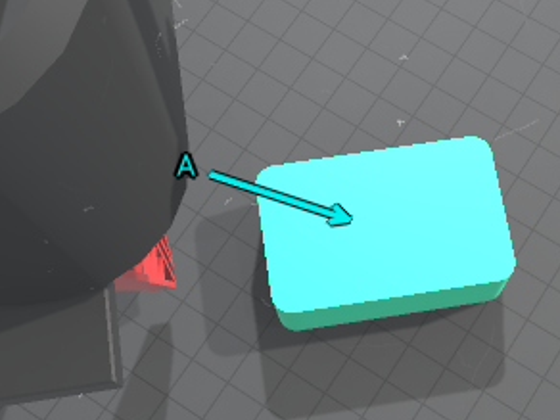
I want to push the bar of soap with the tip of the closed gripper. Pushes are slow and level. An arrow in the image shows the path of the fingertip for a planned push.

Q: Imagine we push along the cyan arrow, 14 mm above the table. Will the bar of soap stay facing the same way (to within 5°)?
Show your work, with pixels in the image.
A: The push goes from (211, 174) to (347, 219).
In the image, it goes mostly right.
The center of mass is at (382, 235).
The push's line passes through the center of mass.
Pushing right, through the center of mass, slides it with almost no turn.
Answer: Yes
